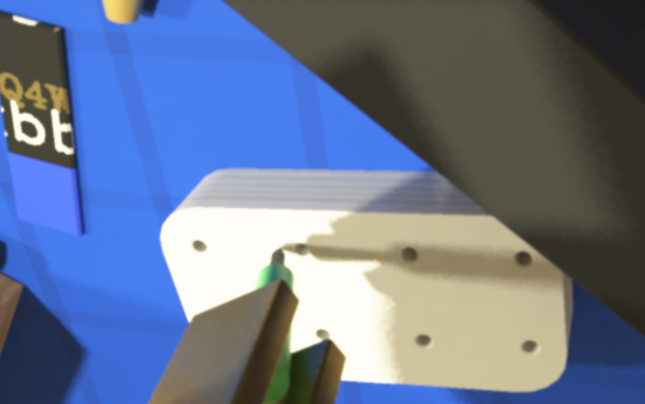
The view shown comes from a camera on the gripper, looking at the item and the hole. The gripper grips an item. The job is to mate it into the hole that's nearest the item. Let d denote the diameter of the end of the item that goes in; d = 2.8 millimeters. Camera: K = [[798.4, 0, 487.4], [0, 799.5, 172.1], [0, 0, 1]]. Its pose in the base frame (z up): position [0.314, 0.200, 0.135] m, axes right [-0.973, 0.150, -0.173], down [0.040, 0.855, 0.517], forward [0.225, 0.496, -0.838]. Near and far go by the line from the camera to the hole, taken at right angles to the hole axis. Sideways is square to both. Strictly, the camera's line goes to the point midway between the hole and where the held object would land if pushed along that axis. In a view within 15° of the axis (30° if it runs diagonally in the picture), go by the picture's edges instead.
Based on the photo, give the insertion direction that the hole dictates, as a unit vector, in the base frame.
[0.00, 0.00, -1.00]
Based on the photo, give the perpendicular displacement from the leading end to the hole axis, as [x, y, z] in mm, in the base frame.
[-4.5, 0.9, 0.0]
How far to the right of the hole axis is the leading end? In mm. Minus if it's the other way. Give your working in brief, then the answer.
Leading end at (279, 248), hole at (301, 251)
Gap along the axis ≈ 0.2 mm
Pushed straight in, it lands at (279, 247)
Its miss has a component of 20.2 px left
Scale that way ≈ 5.03 px/mm
Offset = 20.2 / 5.03 = 4.0 mm
Final answer: -4.0
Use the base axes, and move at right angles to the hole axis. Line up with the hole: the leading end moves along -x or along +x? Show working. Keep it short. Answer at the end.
Move right ≈ 4.0 mm, along [-0.76, 0.66, 0.00]
Move to the far side ≈ -2.3 mm, along [0.66, 0.76, 0.00]
x: 4.0 × -0.76 + -2.3 × 0.66 = -4.6 mm
Final answer: -x
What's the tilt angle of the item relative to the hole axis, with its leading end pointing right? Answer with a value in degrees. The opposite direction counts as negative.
-10
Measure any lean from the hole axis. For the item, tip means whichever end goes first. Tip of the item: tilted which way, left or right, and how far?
10° to the left
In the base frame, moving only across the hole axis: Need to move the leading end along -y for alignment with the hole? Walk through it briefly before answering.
Move right ≈ 4.0 mm, along [-0.76, 0.66, 0.00]
Move to the far side ≈ -2.3 mm, along [0.66, 0.76, 0.00]
y: 4.0 × 0.66 + -2.3 × 0.76 = 0.9 mm
Final answer: no
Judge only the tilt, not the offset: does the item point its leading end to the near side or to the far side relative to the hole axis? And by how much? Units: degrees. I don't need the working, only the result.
25 degrees to the far side
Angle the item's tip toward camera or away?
toward
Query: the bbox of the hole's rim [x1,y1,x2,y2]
[293, 244, 309, 257]
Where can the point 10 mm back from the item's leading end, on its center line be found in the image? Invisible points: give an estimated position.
(276, 267)
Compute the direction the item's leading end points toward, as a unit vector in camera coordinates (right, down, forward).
[-0.20, -0.27, 0.94]
